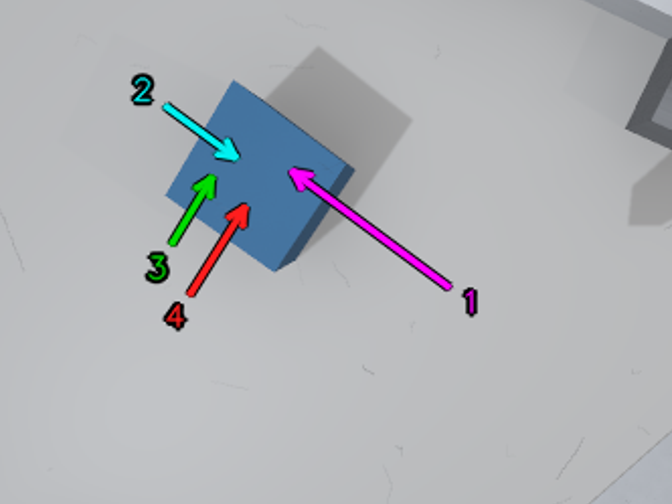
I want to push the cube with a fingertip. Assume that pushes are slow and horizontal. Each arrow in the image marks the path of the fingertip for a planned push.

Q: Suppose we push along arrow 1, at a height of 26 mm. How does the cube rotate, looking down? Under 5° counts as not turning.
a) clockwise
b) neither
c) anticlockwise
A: c
